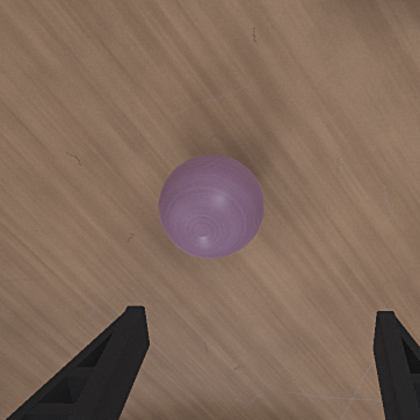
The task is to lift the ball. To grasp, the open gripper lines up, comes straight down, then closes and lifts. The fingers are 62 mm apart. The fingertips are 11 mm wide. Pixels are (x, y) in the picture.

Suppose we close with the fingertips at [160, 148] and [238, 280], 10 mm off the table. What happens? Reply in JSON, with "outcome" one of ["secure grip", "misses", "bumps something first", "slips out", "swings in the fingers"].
{"outcome": "secure grip"}
